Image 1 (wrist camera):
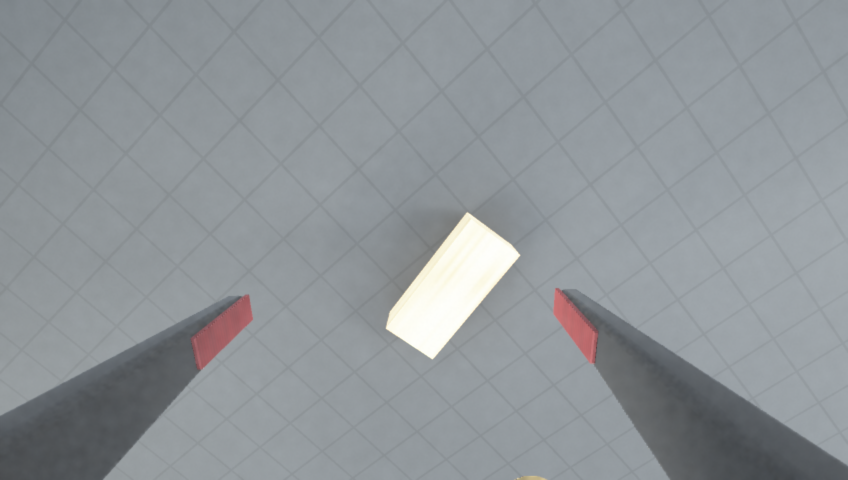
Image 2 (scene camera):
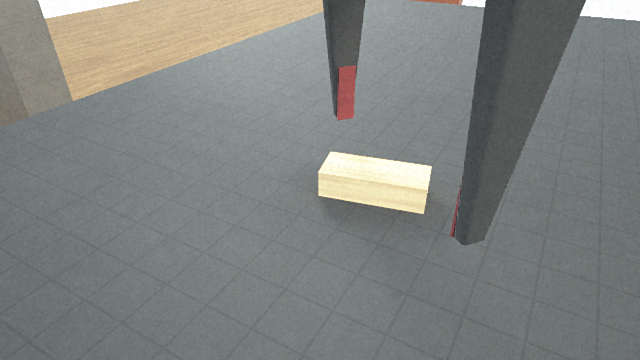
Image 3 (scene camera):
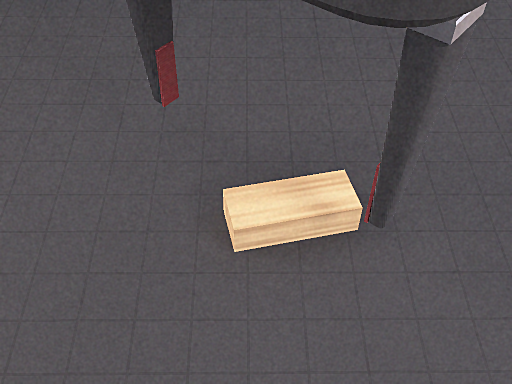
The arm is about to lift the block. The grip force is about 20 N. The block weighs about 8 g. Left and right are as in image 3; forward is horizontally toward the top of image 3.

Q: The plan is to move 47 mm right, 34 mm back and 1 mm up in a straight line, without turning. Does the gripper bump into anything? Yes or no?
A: No
